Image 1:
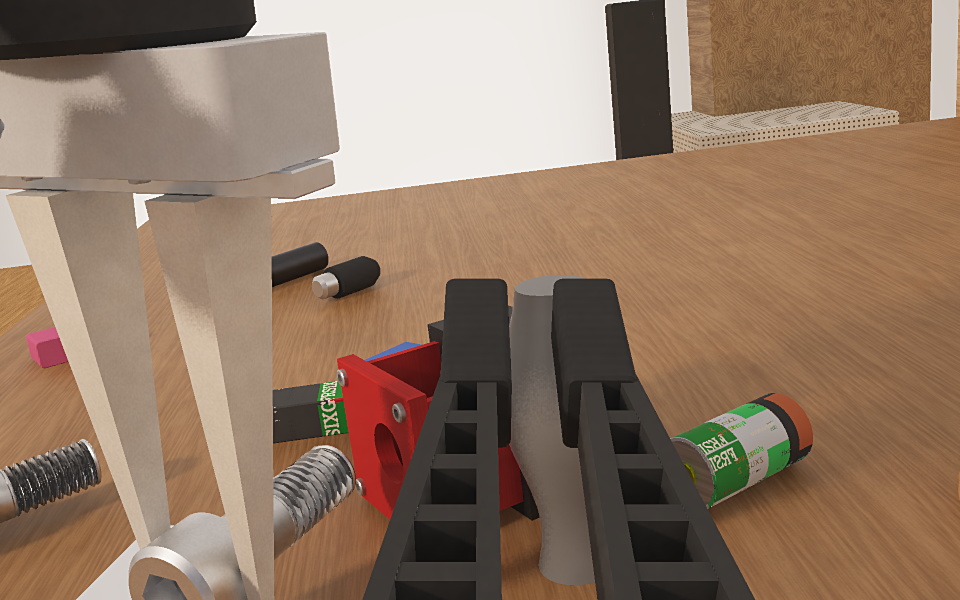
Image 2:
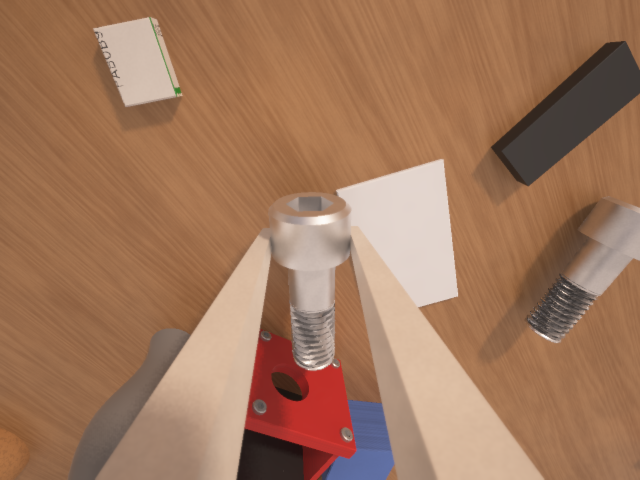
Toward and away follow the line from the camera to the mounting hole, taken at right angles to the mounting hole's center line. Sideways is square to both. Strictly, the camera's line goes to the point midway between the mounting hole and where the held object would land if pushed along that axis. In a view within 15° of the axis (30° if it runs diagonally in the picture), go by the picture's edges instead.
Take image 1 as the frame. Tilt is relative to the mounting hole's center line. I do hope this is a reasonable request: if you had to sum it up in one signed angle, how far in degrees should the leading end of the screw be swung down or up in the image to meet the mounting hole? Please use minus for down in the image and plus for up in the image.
-14°
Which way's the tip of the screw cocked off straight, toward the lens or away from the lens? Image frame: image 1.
Away
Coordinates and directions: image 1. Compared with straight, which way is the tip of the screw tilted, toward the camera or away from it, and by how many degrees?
Away from the camera, 29°
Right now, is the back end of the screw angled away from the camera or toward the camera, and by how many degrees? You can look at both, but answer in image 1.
Toward the camera, 29 degrees
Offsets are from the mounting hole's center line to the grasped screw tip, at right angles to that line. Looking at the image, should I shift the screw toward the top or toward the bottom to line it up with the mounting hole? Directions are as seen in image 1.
Shift it toward the bottom of the image.
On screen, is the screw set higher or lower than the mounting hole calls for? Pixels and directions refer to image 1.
higher
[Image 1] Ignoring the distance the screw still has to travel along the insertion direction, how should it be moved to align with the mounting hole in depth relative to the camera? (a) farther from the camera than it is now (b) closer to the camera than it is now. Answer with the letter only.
b
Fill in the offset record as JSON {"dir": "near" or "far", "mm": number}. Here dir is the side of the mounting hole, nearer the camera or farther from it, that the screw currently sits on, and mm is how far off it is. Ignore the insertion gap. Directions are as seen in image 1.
{"dir": "far", "mm": 1}
